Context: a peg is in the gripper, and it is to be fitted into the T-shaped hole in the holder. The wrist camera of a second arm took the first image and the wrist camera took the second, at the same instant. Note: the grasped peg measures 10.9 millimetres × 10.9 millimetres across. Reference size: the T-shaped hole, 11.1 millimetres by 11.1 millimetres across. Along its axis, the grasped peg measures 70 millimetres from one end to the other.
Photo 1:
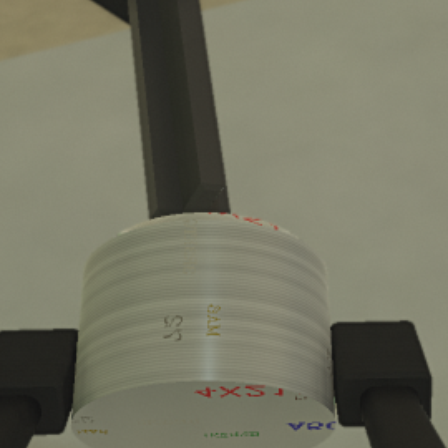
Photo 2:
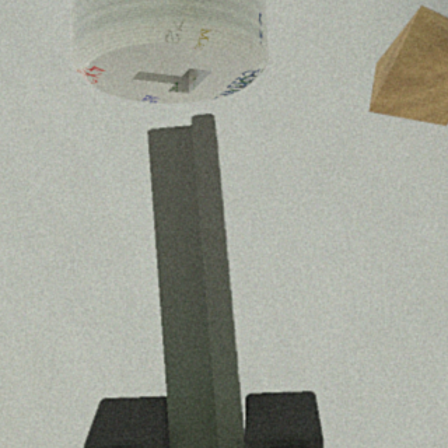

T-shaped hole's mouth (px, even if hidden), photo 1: (218, 263)
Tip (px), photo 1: (199, 208)
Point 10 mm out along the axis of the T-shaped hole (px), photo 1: (218, 197)
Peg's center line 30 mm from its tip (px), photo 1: (178, 40)
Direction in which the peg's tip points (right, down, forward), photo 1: [0.15, 0.84, -0.53]
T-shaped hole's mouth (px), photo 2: (168, 79)
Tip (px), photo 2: (182, 128)
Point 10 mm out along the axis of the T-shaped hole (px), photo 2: (170, 138)
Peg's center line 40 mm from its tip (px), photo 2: (202, 375)
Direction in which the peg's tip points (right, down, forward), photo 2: [-0.10, -0.97, 0.22]
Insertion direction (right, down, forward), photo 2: [-0.05, -0.99, 0.11]
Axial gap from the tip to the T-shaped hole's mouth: 0.0090 m
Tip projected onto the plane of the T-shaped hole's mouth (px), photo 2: (180, 74)
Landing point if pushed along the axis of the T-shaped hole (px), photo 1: (198, 267)
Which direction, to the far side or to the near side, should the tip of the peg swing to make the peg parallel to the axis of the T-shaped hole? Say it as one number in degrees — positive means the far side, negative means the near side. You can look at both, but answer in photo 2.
-6.7
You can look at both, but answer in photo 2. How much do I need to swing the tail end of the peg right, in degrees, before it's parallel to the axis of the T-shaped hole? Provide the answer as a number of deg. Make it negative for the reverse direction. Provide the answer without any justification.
-2.4
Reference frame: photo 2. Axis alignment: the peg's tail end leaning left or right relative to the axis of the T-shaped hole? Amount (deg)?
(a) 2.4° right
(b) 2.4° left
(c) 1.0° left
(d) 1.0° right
a
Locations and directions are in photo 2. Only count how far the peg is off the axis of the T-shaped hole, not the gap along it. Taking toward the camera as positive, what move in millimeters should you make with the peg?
-2.1 mm
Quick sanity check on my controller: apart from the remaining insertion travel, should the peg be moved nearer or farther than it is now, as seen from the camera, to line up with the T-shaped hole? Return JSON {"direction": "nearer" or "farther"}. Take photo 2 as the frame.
{"direction": "farther"}
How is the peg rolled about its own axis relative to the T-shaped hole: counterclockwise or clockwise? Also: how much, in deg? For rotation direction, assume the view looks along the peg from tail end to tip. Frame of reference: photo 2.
Counterclockwise, 24.0°
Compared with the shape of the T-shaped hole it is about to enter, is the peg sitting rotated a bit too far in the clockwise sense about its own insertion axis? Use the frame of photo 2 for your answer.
No
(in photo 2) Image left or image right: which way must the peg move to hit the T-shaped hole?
Image left
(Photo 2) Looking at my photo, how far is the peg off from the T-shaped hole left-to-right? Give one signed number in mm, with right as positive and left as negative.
+2.0 mm
